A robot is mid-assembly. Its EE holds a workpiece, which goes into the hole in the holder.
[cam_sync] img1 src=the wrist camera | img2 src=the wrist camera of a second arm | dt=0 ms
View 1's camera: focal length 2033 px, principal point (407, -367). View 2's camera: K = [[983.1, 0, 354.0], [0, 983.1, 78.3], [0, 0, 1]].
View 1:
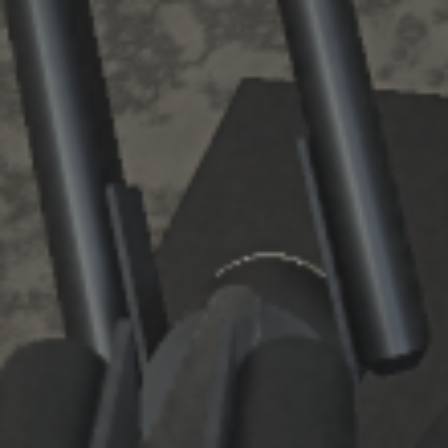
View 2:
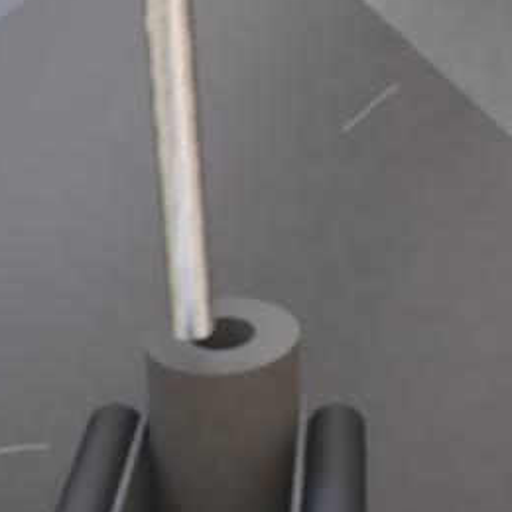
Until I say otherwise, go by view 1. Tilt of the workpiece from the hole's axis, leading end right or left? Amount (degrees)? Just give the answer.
Left, 2°
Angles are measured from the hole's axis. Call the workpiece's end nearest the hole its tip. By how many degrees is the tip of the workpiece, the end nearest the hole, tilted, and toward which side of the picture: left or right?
2° to the left
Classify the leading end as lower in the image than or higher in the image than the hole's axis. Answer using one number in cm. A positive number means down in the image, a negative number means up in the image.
-0.9
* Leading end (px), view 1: (235, 313)
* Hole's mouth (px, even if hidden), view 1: (241, 406)
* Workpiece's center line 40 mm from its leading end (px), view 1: (200, 405)
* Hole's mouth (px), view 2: (222, 333)
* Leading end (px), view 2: (192, 328)
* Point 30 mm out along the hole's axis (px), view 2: (213, 103)
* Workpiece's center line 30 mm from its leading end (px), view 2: (172, 75)
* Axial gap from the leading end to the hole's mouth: 0.6 cm
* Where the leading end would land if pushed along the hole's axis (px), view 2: (194, 372)
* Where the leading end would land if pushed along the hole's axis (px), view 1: (241, 303)
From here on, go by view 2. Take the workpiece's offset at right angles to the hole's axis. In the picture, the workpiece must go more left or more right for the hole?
More right
